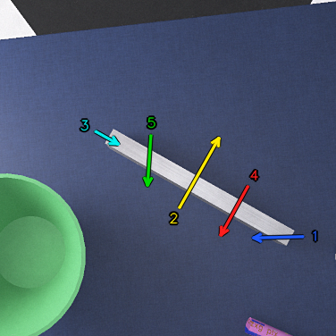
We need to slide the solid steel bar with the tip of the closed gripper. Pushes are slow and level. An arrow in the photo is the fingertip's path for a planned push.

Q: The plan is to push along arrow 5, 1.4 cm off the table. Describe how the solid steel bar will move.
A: It slides, and turns counterclockwise by about 20° (seen from above).

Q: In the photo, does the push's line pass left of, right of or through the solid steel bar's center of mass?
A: Left of it

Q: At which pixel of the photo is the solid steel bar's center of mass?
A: (197, 187)

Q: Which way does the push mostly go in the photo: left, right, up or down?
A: down
